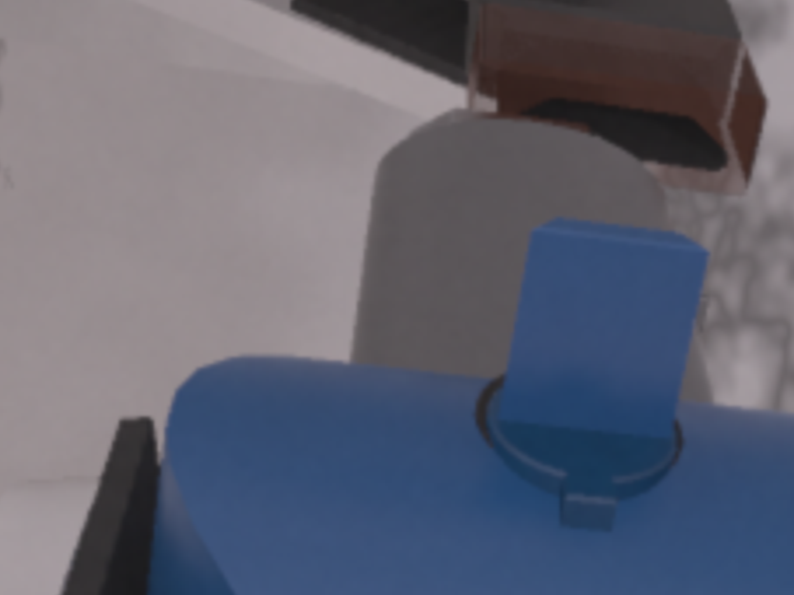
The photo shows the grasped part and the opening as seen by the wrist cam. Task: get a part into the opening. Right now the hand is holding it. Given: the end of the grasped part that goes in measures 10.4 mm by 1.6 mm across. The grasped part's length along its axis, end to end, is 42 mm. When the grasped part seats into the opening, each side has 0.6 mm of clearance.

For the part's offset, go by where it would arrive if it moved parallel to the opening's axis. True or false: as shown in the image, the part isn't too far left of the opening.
False

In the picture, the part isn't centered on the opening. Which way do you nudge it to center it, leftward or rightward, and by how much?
Rightward, 5 mm

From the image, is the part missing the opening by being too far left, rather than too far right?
Yes

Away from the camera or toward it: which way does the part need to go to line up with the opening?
away

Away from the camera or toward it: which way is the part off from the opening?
toward
